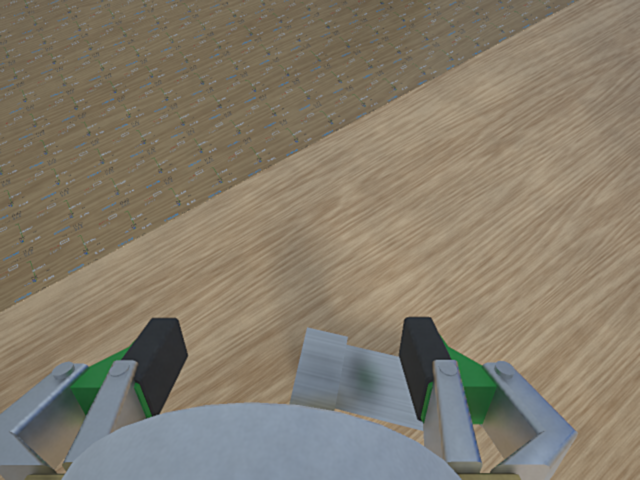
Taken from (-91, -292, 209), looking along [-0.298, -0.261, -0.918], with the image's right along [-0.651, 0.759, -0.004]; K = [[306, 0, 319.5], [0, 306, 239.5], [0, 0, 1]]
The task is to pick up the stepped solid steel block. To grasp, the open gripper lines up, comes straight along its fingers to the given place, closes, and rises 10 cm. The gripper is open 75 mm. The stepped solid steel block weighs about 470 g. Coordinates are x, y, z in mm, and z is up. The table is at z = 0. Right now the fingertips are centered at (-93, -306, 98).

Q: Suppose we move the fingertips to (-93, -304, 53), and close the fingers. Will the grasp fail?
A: No.

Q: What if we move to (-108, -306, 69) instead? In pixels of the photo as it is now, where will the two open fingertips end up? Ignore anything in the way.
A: (236, 318) and (403, 318)

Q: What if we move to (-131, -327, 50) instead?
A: (250, 266) and (387, 266)

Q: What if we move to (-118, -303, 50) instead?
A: (264, 312) and (410, 312)

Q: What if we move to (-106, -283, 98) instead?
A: (257, 355) and (479, 354)
